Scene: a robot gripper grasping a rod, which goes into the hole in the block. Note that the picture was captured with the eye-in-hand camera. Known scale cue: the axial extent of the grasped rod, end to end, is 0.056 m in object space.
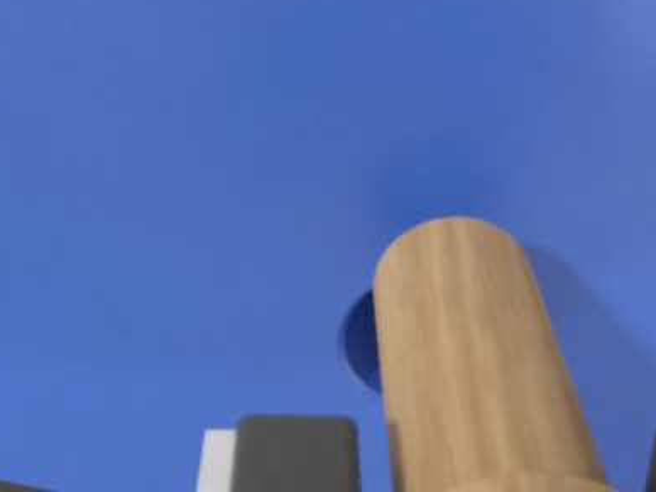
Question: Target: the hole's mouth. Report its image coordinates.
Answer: (424, 344)

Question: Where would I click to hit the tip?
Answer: (451, 279)

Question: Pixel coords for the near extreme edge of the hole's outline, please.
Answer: (411, 277)

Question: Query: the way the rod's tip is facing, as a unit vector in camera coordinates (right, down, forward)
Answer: [0.01, -0.40, 0.92]

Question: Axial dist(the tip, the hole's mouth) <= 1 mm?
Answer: No

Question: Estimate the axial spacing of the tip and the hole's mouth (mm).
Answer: 8.5 mm

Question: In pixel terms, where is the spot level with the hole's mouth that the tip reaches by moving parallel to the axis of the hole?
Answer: (442, 239)

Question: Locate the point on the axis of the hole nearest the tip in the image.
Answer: (431, 389)

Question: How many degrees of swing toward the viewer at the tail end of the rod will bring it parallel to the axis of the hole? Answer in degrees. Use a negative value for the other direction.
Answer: 0.0

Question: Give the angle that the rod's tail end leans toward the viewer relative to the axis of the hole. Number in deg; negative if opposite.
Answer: 0.0

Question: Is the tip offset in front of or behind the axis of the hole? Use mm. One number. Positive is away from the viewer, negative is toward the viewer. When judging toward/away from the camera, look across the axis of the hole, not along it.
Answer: -15.3

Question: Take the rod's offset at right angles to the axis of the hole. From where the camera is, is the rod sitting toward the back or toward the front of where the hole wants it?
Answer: front
